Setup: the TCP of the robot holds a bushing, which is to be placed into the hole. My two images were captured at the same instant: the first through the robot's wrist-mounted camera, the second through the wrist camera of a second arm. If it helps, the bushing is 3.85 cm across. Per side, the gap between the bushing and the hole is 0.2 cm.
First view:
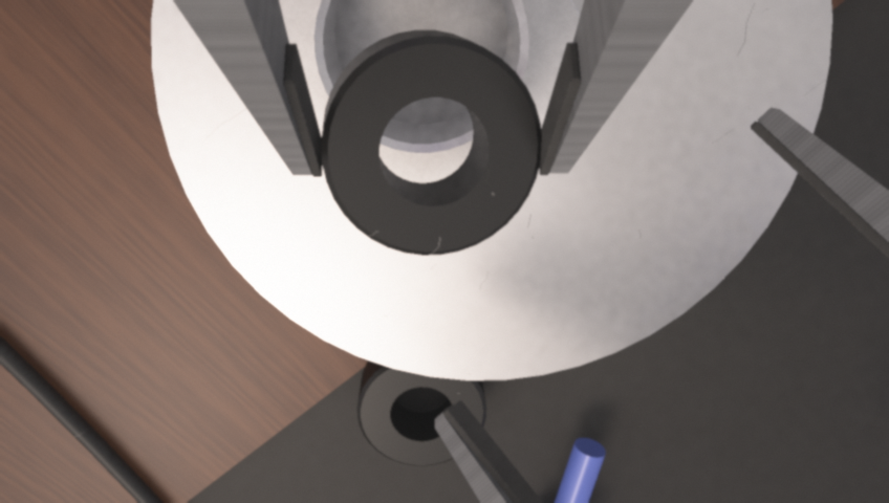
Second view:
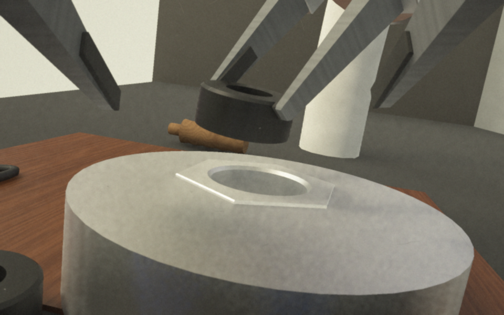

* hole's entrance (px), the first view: (422, 47)
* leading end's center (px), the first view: (424, 134)
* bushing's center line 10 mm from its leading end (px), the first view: (430, 146)
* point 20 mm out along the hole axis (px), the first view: (422, 57)
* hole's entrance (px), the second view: (259, 179)
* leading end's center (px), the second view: (241, 128)
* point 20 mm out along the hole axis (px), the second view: (266, 134)
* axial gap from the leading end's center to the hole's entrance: 22.3 mm
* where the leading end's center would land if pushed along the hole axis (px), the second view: (234, 181)
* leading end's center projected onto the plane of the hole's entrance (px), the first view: (423, 114)

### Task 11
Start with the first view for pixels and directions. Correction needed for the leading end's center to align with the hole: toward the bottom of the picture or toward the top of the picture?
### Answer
up

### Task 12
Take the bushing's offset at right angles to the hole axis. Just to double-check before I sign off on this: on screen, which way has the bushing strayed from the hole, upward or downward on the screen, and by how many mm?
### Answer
Downward, 14.1 mm

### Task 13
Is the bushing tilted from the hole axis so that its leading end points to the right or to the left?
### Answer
left

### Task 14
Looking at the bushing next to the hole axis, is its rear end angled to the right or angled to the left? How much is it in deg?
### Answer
6° right

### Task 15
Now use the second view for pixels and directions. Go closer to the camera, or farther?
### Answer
Farther.

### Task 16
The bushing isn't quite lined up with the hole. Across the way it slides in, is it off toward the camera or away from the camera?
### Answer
toward
